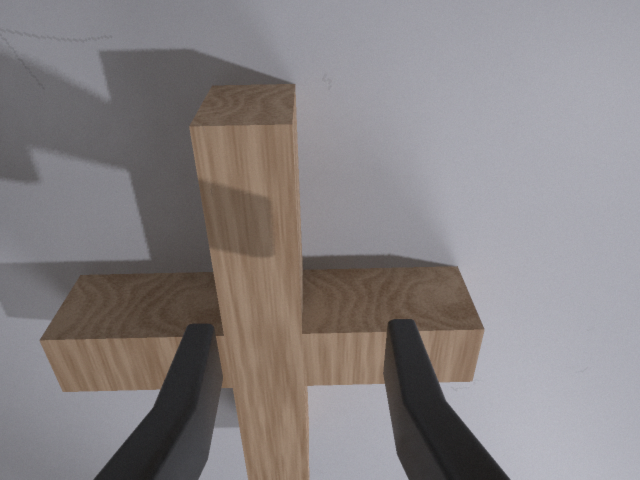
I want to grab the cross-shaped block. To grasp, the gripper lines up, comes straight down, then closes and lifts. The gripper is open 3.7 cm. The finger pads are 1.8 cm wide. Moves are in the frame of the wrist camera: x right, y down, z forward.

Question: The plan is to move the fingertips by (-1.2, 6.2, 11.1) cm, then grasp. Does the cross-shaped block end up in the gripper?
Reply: Yes.

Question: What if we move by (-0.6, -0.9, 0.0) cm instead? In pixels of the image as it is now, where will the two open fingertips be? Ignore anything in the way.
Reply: (190, 315) and (356, 311)

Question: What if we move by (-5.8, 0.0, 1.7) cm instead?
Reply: (8, 338) and (152, 334)

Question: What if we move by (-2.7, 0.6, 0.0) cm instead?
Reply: (99, 379) and (266, 375)
